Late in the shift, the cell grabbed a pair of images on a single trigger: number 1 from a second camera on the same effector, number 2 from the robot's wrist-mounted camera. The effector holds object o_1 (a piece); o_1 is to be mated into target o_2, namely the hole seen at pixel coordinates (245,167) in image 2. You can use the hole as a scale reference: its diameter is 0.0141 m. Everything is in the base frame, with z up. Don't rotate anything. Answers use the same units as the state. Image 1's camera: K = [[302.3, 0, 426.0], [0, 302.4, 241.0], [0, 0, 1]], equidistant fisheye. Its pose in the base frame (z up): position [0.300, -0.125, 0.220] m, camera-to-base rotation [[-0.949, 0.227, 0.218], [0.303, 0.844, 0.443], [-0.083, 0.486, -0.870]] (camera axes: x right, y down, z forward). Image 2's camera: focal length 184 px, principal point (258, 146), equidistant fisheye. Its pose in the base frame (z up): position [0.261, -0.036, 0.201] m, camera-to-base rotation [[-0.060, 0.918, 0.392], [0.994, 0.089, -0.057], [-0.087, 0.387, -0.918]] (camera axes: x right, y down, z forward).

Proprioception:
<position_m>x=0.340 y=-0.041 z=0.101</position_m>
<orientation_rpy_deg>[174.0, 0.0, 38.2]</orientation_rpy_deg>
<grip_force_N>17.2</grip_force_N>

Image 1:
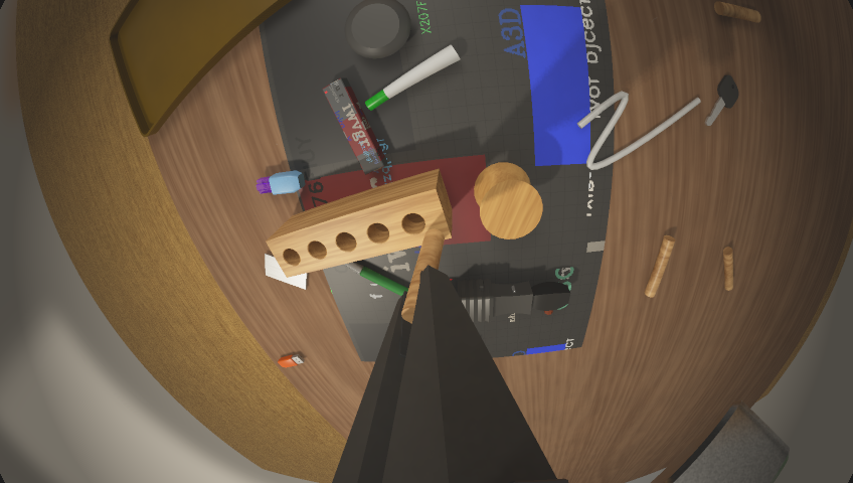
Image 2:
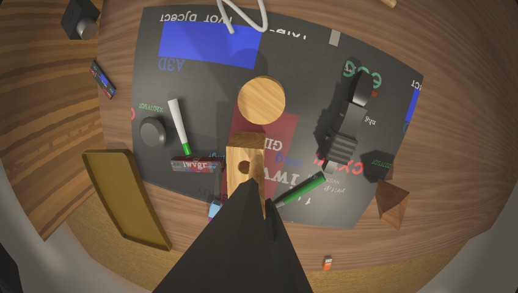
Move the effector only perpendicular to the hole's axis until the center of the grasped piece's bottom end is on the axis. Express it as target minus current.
x=0.010 y=-0.010 z=0.000
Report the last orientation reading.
[174.0, 0.0, 38.2]
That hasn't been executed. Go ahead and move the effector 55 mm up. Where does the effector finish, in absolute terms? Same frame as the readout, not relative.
x=0.340 y=-0.041 z=0.156
